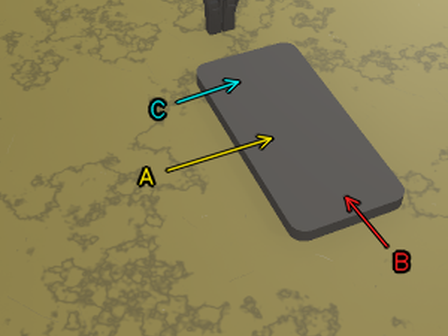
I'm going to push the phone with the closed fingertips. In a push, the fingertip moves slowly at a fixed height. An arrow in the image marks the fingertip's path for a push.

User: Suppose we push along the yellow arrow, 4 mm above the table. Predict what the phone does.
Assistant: It slides along with almost no turn.
